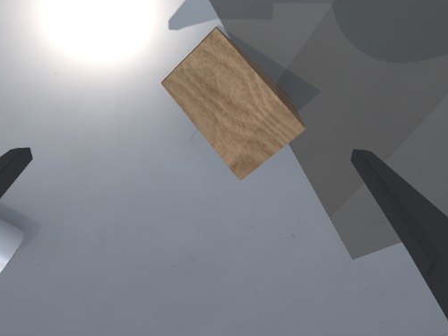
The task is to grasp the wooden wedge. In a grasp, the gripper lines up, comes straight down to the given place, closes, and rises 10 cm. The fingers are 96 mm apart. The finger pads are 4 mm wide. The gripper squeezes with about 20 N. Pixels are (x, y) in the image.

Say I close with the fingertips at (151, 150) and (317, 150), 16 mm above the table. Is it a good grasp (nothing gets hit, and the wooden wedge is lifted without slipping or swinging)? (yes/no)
no
